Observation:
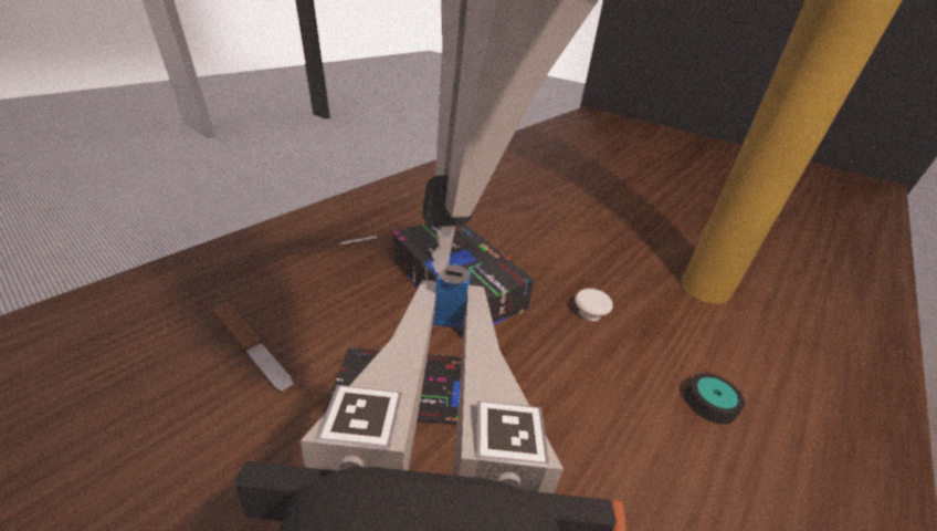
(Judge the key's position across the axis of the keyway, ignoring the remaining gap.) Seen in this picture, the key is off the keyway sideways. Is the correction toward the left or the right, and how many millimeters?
Toward the right, 6.7 mm

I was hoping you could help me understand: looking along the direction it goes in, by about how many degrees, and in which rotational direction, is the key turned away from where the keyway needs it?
31° counterclockwise

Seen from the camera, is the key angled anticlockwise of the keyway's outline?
Yes

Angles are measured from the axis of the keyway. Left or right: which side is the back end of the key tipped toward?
Right
